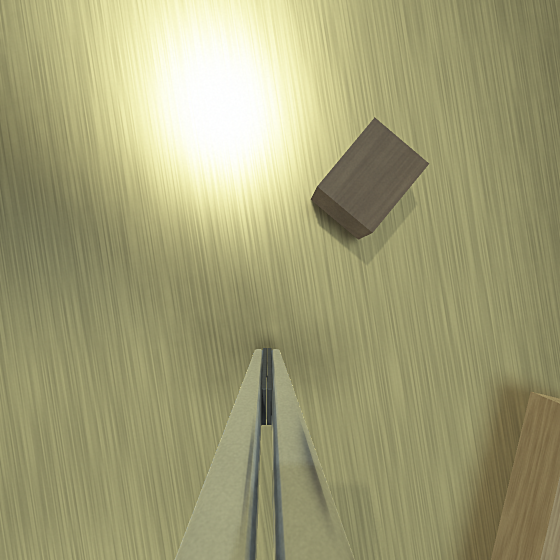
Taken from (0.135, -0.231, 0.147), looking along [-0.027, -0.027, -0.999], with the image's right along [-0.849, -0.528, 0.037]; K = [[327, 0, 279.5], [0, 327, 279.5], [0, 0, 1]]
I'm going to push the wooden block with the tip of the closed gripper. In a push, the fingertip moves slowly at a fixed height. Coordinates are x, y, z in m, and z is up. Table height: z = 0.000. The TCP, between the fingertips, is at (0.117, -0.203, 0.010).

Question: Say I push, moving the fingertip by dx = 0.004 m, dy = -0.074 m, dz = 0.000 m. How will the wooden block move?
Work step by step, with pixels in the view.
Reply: The push goes from (267, 362) to (352, 207).
In the view, it goes mostly up.
The center of mass is at (366, 182).
The push's line passes through the center of mass.
Pushing up, through the center of mass, slides it with almost no turn.
Answer: It slides along with almost no turn.

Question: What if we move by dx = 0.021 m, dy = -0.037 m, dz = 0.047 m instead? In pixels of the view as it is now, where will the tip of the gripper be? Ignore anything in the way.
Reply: (271, 248)

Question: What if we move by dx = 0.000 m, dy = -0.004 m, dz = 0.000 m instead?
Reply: (272, 354)

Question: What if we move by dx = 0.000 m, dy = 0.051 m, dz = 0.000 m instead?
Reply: (202, 467)
